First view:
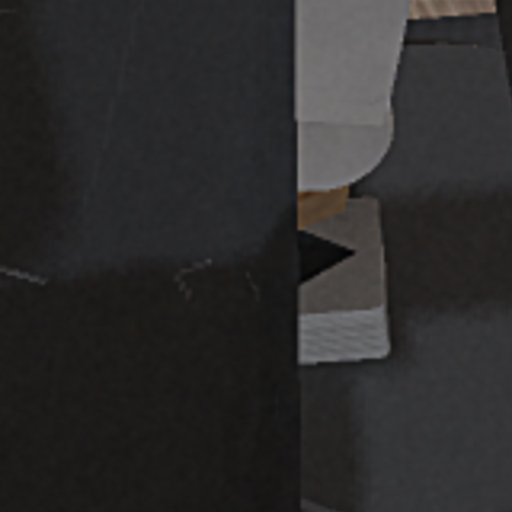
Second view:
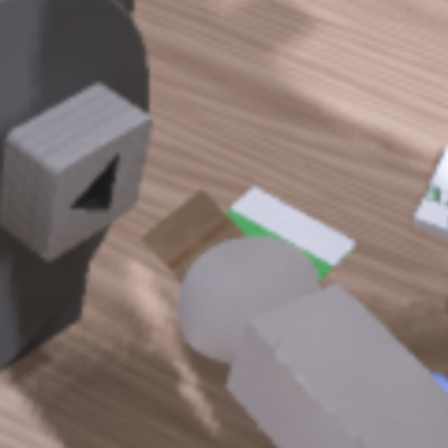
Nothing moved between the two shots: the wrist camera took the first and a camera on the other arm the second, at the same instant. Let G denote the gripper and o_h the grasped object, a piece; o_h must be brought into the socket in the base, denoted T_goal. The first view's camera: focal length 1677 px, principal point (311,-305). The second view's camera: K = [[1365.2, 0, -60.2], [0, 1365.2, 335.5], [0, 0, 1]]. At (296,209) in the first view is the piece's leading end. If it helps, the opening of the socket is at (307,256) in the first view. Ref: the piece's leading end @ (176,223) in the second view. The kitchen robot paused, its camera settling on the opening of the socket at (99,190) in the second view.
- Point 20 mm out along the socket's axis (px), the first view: (290,140)
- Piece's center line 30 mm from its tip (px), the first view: (330,12)
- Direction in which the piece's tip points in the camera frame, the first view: [-0.12, 0.83, 0.55]
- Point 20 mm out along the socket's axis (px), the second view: (219,276)
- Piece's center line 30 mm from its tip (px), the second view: (336,394)
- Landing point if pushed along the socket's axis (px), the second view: (103,171)
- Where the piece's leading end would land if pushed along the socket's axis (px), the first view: (307,278)
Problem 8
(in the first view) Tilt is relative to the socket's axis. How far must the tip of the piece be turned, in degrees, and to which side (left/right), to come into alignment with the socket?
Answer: 13 degrees, right
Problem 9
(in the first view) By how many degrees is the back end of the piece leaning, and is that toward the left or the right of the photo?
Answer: 13°, toward the right.
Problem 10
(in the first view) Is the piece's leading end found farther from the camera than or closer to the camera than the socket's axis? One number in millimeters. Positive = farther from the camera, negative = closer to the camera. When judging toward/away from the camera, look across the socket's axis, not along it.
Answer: -3.1
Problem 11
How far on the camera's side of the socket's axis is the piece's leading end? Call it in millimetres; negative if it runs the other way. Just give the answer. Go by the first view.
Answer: +3.1
